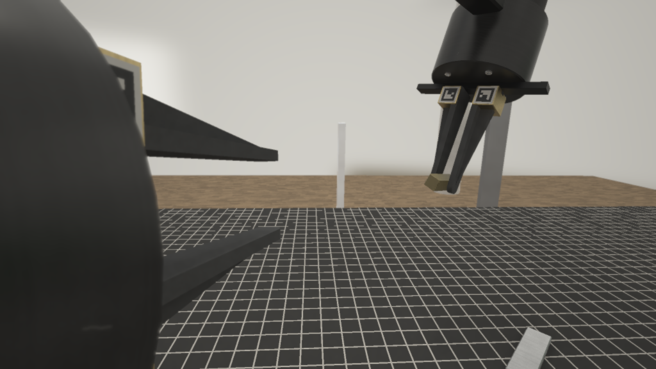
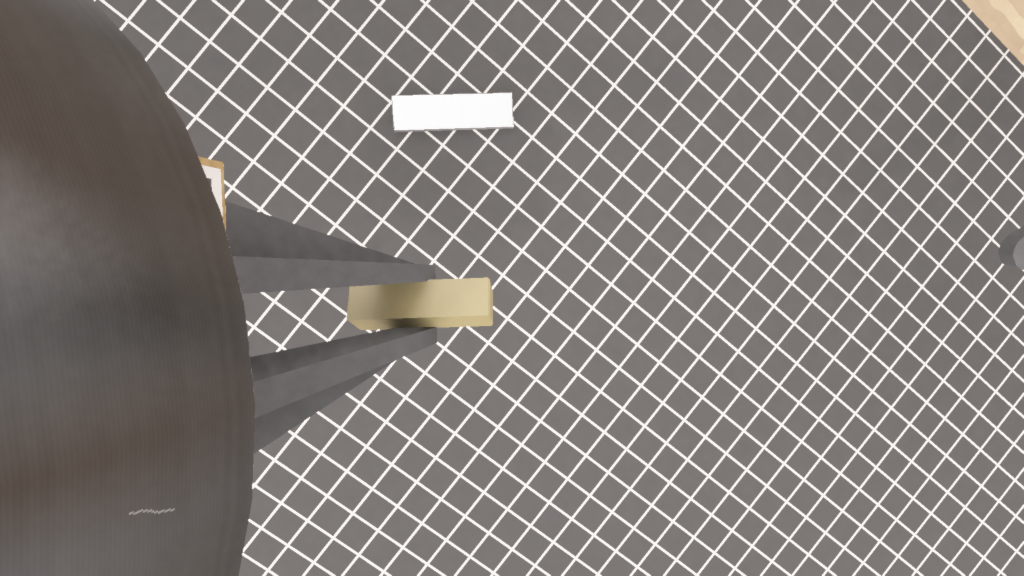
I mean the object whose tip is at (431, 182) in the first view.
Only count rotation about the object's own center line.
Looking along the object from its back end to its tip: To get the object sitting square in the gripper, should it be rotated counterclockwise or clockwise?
Clockwise
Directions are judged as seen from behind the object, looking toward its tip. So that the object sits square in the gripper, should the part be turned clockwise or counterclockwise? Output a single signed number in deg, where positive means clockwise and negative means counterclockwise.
21.7
